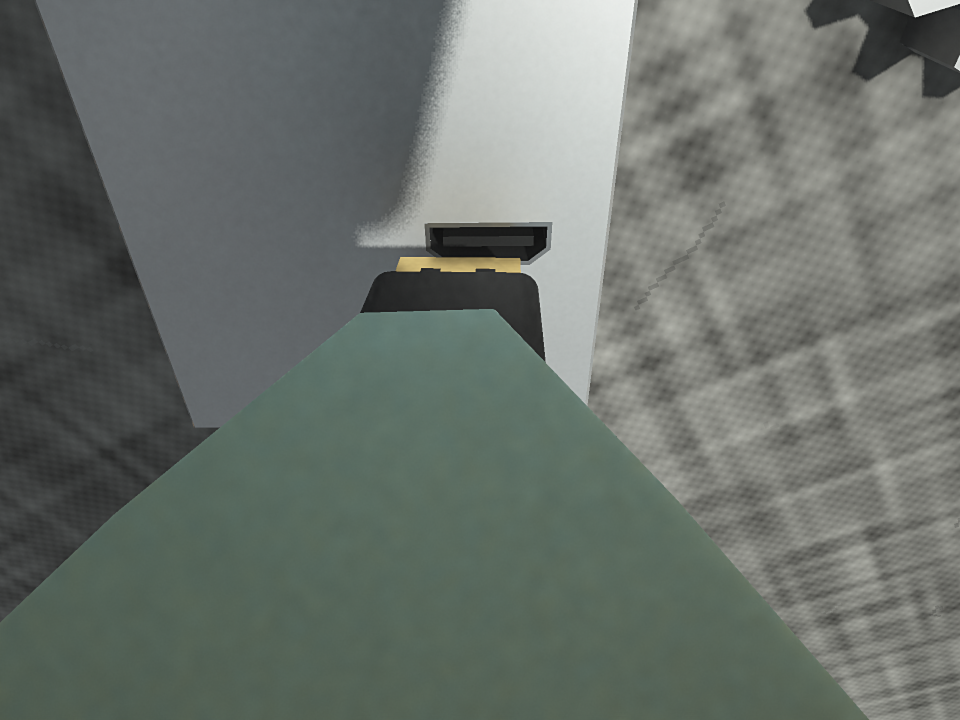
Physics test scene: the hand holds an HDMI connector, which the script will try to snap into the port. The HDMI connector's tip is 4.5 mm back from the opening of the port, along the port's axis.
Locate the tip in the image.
[460, 274]

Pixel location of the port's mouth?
[488, 244]

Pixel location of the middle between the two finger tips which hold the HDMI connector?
[435, 413]

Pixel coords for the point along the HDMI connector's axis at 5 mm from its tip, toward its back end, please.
[458, 292]

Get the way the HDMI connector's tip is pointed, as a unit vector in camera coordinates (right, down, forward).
[0.03, -0.51, 0.86]

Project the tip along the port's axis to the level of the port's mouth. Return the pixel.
[461, 256]

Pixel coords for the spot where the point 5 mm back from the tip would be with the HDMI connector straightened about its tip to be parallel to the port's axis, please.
[460, 297]

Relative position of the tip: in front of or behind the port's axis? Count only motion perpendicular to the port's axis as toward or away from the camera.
Behind

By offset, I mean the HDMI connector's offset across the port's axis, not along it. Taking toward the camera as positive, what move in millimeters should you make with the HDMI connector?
1.6 mm

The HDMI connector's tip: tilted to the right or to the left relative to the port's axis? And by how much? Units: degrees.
Right, 2.5°

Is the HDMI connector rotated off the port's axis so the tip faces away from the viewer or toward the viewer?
Away
